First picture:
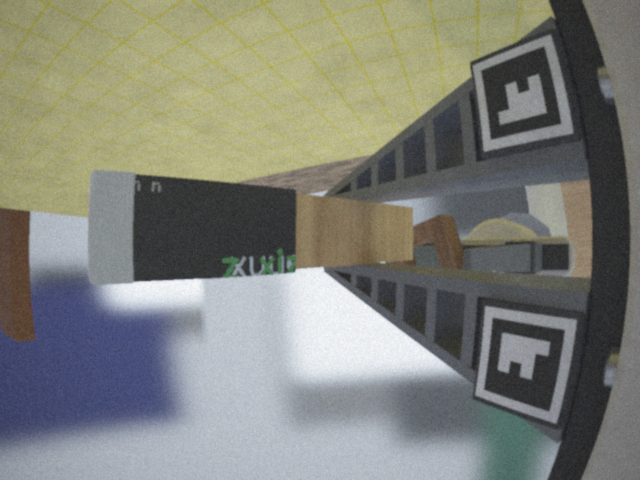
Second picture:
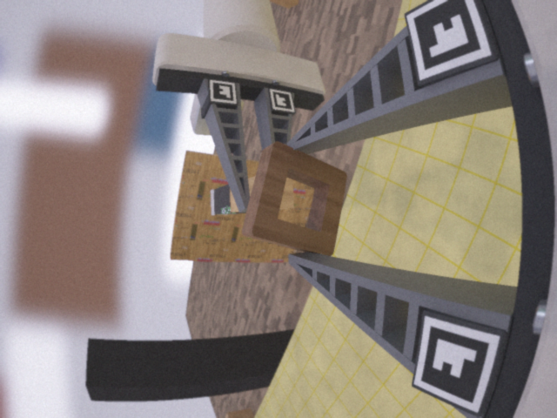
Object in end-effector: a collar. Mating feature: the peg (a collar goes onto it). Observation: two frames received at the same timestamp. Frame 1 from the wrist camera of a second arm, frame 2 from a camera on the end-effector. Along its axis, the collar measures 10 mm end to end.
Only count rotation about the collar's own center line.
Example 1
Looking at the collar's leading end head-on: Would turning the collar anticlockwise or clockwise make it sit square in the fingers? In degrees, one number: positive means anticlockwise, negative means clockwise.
-17
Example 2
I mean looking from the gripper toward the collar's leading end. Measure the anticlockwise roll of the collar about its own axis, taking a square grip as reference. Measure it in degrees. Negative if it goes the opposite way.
-17
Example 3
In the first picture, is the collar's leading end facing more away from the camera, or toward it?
Toward
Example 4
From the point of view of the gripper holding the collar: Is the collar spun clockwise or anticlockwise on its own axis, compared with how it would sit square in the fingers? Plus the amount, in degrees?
17 degrees clockwise
